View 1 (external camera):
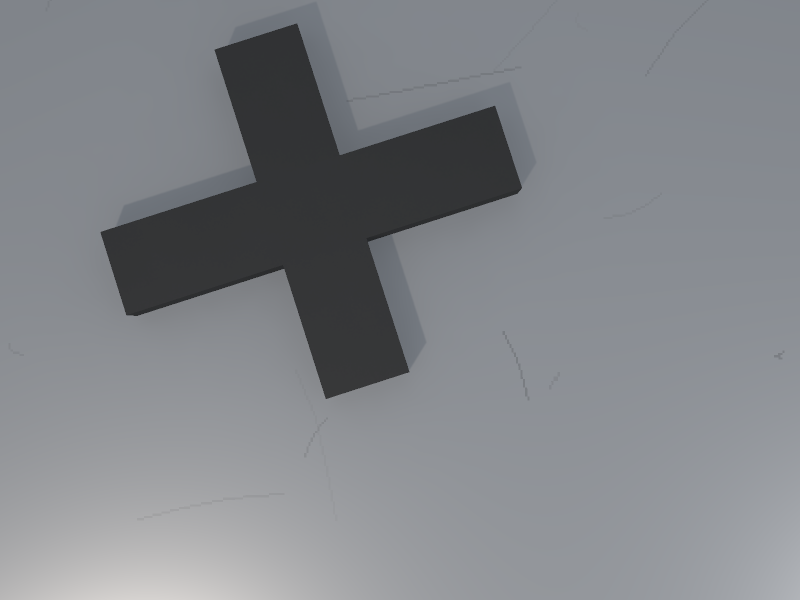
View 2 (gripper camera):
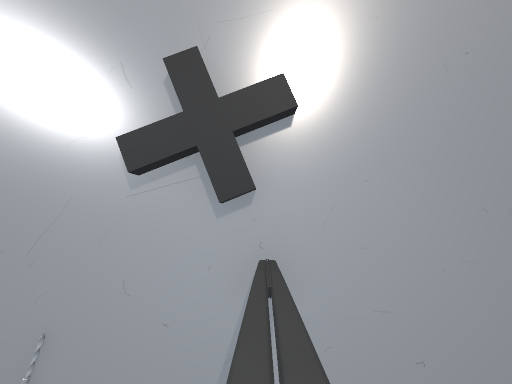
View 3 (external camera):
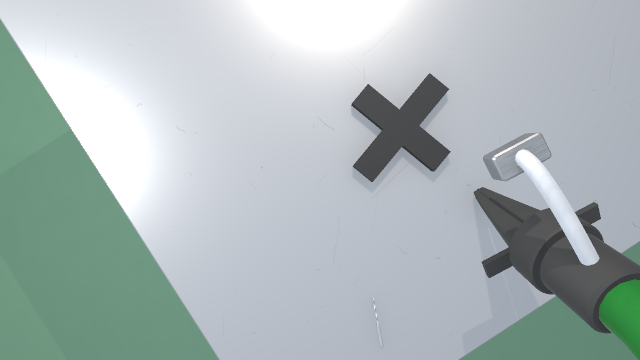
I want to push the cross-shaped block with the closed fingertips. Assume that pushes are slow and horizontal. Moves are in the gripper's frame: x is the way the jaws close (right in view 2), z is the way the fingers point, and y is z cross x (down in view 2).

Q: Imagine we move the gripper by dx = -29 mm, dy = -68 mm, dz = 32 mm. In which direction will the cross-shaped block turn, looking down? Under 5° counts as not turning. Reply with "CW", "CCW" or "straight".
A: straight

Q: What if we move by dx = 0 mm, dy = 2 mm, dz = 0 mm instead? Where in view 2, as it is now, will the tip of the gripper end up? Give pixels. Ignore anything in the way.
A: [266, 266]
